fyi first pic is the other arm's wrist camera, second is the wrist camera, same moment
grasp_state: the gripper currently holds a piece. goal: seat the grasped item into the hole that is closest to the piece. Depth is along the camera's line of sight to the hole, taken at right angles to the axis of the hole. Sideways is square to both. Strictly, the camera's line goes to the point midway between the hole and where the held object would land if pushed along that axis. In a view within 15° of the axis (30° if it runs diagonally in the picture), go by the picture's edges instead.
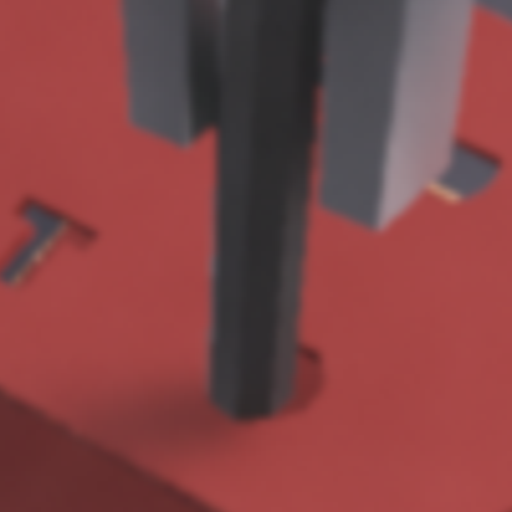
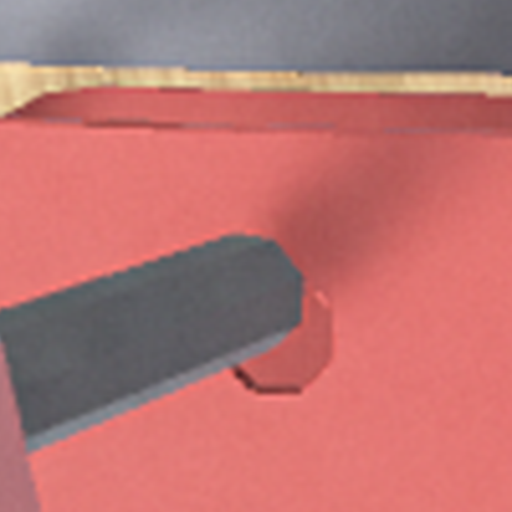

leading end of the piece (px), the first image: [250, 384]
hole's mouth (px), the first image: [277, 378]
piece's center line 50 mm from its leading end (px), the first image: [268, 85]
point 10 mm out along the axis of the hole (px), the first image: [260, 321]
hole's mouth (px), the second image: [272, 332]
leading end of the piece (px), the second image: [252, 290]
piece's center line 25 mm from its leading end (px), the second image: [55, 366]
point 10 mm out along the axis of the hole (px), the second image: [230, 354]
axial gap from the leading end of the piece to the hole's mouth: 3.9 mm
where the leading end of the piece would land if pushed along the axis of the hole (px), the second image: [268, 283]
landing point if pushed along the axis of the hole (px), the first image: [257, 406]

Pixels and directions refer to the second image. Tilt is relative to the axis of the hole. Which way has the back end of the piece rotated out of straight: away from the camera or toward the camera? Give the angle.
Away from the camera, 12°

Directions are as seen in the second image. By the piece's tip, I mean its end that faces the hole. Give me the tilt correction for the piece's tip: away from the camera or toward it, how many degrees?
Away from the camera, 12°

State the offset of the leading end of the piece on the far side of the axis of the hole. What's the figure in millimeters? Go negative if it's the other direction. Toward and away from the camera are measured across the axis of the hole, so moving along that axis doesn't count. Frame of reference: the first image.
-2.3
